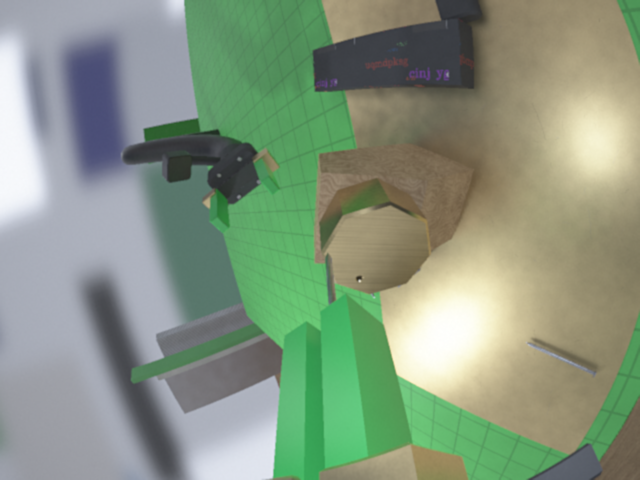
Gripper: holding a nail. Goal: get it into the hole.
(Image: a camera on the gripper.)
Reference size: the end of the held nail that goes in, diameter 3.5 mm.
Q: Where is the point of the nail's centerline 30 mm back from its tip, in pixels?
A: x=331, y=288
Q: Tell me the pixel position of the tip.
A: x=327, y=253
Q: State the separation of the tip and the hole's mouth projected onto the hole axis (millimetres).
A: 10.7 mm
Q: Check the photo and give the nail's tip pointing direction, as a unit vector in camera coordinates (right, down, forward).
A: [0.00, -0.48, 0.88]
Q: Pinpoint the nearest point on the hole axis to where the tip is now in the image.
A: x=361, y=290
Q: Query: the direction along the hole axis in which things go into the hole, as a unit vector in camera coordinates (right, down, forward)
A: [-0.01, -0.56, 0.83]
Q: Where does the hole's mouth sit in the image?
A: x=359, y=278
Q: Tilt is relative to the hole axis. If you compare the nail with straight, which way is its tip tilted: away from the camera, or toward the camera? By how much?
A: Away from the camera, 6 degrees
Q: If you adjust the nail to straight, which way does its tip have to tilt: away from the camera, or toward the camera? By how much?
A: Toward the camera, 6 degrees
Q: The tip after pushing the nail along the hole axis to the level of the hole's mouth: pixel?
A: x=326, y=241
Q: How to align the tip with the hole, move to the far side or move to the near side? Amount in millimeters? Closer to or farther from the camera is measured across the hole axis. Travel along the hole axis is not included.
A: far side, 32.0 mm
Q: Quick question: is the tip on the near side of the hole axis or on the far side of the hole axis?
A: near side
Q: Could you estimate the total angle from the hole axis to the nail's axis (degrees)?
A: 6°
